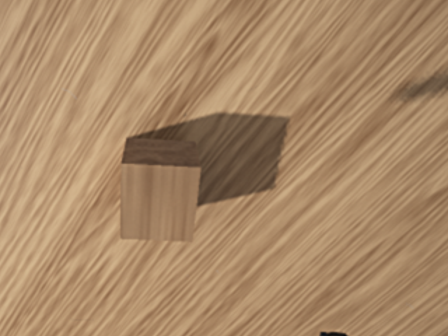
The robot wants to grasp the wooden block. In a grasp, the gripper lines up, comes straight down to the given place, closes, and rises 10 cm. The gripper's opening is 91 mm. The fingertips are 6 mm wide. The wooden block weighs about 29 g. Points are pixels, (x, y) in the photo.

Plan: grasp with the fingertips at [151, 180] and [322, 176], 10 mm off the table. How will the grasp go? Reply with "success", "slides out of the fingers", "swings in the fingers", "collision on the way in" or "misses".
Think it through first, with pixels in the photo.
Way in: a finger hits the wooden block at [149, 206].
Answer: collision on the way in
